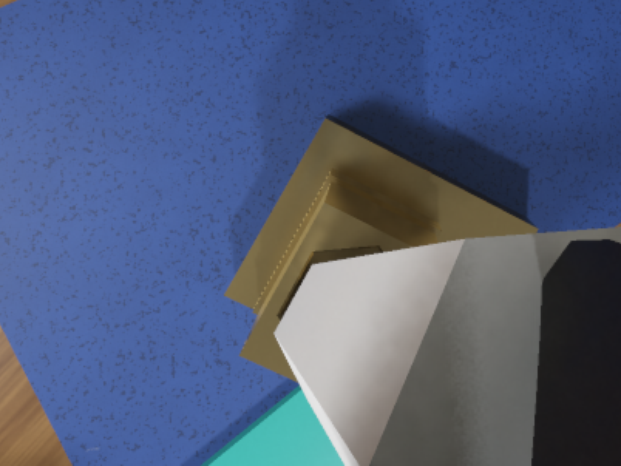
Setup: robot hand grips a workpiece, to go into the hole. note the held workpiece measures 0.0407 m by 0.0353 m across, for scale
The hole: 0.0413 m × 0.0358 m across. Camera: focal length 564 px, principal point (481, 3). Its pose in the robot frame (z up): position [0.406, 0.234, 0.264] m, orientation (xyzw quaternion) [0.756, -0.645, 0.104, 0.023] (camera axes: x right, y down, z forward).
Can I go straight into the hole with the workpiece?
No. Swing the workpiece's tail end 9° left and 20° to the far side, pivoting on its tip. Twist it 2° counterclockwise, as seen from its tail end. Then guide it straight in.
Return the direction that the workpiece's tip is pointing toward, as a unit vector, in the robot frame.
[-0.35, 0.14, -0.93]
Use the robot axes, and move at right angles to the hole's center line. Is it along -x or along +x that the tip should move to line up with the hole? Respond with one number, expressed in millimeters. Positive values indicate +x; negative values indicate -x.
+0.2
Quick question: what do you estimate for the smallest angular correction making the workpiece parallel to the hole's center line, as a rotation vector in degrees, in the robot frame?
[-8, -20, 0]
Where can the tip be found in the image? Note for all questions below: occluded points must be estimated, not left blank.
(344, 324)
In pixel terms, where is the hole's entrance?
(346, 307)
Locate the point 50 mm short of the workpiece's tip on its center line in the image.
(378, 339)
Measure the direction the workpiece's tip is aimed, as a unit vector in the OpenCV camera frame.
[-0.36, 0.41, 0.84]
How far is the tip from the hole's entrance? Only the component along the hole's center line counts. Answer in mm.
11.7 mm
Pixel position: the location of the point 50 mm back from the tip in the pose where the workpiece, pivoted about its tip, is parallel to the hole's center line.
(332, 428)
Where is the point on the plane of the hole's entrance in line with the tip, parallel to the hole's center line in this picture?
(346, 308)
